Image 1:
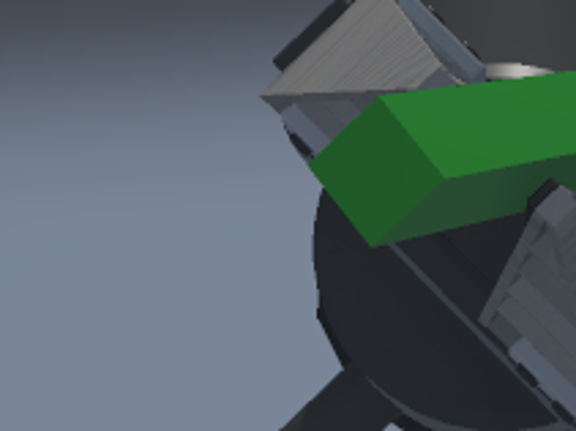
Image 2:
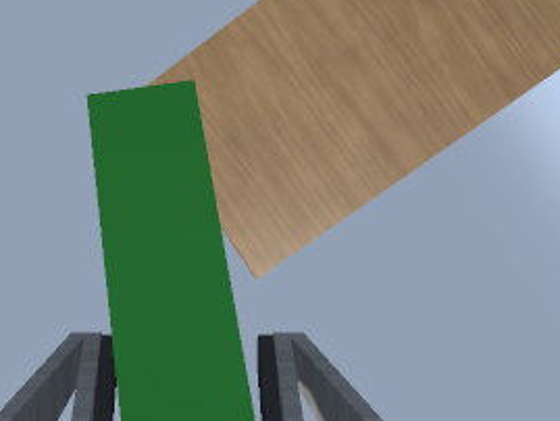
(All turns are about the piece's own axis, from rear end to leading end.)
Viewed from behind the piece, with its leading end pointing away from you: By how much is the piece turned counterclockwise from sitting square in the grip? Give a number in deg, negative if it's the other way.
3.4
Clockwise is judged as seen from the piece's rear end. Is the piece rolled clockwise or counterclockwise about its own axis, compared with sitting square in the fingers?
counterclockwise
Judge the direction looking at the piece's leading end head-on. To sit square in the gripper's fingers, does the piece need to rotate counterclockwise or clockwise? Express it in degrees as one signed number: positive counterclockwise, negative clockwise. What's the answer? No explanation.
3.4
